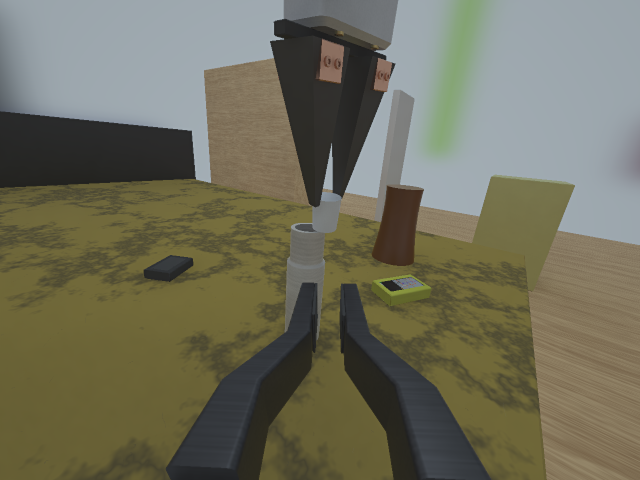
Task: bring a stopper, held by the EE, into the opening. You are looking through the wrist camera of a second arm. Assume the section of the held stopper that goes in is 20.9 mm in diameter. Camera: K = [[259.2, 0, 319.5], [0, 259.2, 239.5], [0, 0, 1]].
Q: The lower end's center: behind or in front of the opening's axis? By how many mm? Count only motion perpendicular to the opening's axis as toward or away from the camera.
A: Can't tell exactly from this view: somewhere between 7 mm in front and 6 mm behind. I'd look again from closer, or from another side.

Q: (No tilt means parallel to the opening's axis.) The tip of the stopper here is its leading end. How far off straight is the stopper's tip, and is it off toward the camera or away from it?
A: 8°, away from the camera
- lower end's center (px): x=324, y=227
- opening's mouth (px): x=308, y=227
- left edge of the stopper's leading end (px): x=312, y=226
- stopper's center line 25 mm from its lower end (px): x=327, y=197
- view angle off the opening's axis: 73°
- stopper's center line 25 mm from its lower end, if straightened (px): x=326, y=196
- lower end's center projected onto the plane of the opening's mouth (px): x=324, y=229
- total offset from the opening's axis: 13 mm
